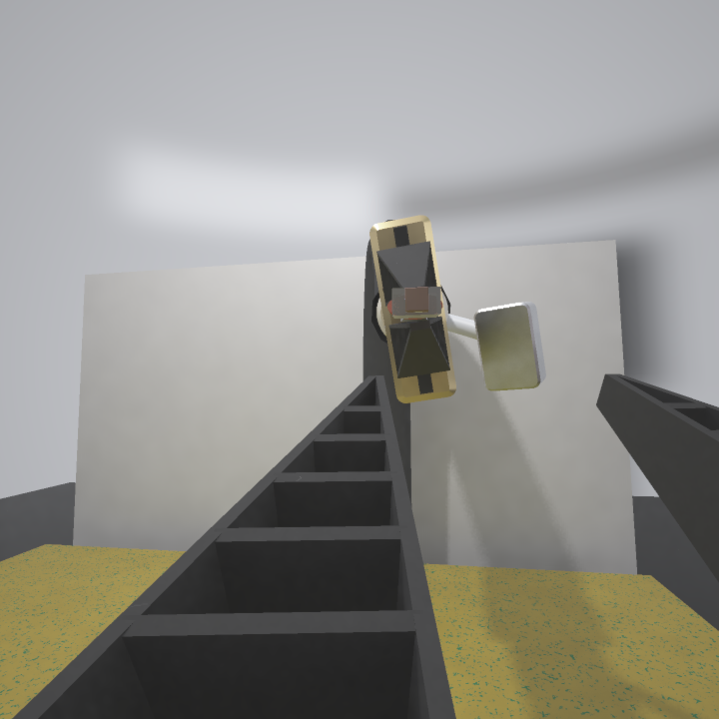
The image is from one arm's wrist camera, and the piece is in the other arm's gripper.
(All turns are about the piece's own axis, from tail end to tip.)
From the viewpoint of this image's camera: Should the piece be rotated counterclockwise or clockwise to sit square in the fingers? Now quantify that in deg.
8° counterclockwise
